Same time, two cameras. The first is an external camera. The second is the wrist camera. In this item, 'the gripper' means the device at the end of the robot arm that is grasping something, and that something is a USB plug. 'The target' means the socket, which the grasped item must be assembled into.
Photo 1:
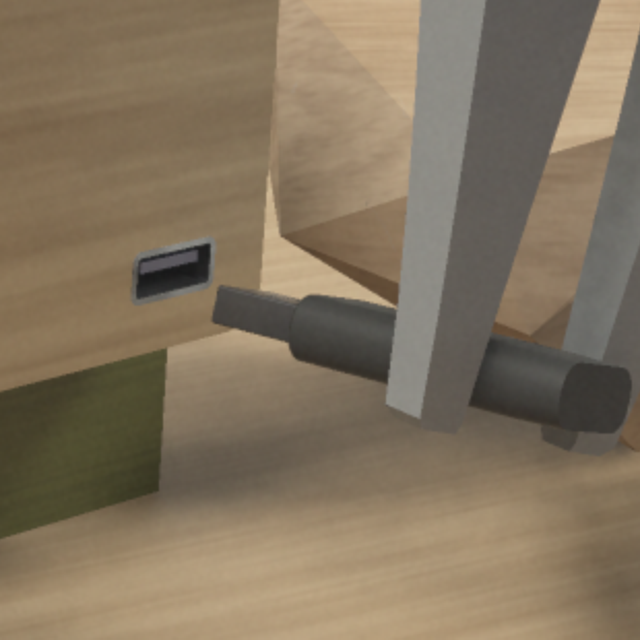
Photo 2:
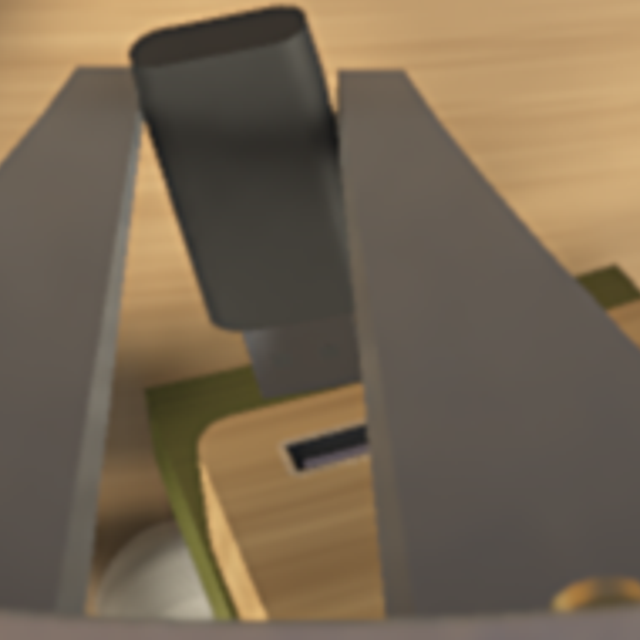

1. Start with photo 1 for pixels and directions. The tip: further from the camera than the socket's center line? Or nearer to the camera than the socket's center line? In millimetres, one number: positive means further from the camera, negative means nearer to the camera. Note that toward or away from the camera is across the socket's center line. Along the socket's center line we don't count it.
2.6
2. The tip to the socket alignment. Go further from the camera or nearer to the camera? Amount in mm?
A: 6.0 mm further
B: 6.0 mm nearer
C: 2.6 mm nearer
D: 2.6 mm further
C
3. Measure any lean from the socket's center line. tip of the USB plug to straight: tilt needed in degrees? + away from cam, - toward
+8°
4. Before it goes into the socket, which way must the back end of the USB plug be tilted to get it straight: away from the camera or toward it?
The back end must be tilted 8° toward the camera.
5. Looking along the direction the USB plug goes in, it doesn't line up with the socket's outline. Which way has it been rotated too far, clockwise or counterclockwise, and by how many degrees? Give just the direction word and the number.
clockwise 16
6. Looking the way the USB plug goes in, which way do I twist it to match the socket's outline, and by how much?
Counterclockwise, 16°
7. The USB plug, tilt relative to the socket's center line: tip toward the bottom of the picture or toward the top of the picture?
down
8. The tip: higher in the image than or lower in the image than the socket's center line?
lower
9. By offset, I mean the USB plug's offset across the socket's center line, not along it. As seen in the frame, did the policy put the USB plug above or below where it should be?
Below
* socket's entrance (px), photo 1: (173, 270)
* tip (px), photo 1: (240, 306)
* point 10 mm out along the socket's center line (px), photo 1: (235, 292)
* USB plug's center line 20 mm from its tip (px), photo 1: (386, 344)
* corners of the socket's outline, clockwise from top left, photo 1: (137, 259), (211, 242), (208, 282), (135, 299)
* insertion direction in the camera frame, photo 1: [-0.67, -0.17, 0.72]
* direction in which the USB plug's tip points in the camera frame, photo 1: [-0.78, -0.14, 0.61]
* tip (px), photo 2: (315, 377)
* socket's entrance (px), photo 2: (342, 444)
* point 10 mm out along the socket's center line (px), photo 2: (338, 381)
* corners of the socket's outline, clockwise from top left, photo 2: (282, 445), (385, 417), (401, 444), (296, 472)
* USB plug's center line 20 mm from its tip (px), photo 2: (276, 245)
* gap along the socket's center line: 9.3 mm
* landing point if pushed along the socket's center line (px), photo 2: (319, 436)
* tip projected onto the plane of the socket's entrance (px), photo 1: (183, 286)
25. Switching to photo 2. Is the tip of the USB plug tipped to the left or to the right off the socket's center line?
right
